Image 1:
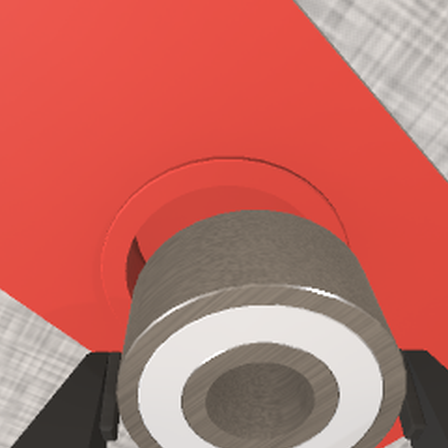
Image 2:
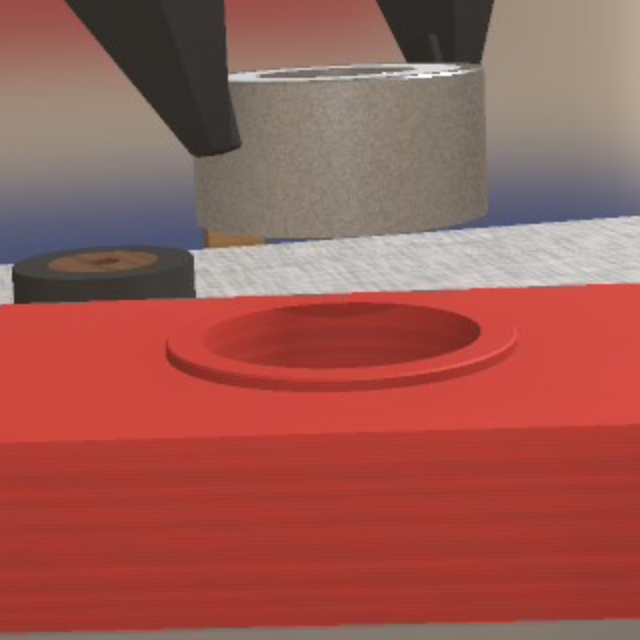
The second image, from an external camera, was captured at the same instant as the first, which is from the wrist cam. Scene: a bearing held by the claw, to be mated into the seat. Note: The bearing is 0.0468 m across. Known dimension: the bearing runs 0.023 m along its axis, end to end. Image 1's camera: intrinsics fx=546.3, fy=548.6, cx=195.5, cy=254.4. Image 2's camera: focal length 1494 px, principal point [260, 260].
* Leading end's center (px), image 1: [249, 315]
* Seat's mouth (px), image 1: [225, 277]
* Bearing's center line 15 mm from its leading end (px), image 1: [256, 369]
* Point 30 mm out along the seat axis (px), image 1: [231, 366]
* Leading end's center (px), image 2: [341, 214]
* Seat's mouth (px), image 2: [339, 332]
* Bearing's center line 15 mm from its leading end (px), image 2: [337, 121]
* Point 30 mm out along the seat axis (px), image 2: [333, 154]
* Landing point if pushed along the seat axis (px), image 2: [345, 341]
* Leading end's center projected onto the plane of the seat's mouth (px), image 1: [242, 258]

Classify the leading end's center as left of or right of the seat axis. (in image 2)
Right

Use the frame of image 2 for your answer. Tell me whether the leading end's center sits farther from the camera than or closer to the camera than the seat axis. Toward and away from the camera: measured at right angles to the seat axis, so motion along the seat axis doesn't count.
Closer

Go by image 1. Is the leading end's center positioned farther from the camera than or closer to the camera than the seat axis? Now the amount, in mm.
4.7 mm closer
